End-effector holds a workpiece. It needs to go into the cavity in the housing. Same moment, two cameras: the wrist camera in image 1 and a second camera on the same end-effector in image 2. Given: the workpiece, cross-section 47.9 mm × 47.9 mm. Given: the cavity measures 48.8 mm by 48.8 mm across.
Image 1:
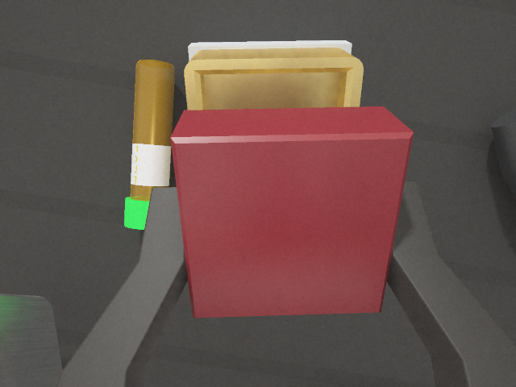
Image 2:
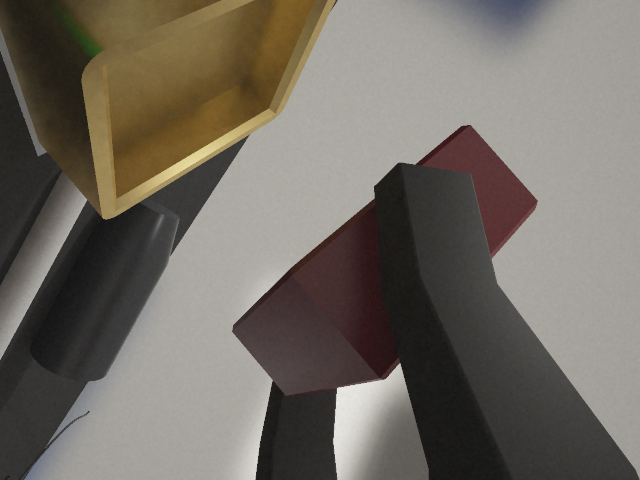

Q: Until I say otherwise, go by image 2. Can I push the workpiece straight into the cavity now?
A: Yes. It's lined up and straight, so guide it straight in.
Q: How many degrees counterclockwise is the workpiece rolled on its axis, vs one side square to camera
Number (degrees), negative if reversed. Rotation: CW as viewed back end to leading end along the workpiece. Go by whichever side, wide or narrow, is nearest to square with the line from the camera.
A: -30
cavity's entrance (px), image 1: (273, 144)
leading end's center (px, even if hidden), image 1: (282, 194)
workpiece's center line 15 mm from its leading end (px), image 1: (287, 224)
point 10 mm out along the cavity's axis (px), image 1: (275, 154)
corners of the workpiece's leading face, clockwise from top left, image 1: (188, 112), (377, 109), (357, 260), (203, 264)
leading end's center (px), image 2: (336, 234)
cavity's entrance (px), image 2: (218, 98)
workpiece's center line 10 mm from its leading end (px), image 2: (368, 270)
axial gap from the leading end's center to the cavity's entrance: 38.3 mm
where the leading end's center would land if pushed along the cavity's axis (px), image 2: (218, 98)
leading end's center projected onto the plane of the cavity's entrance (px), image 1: (273, 144)
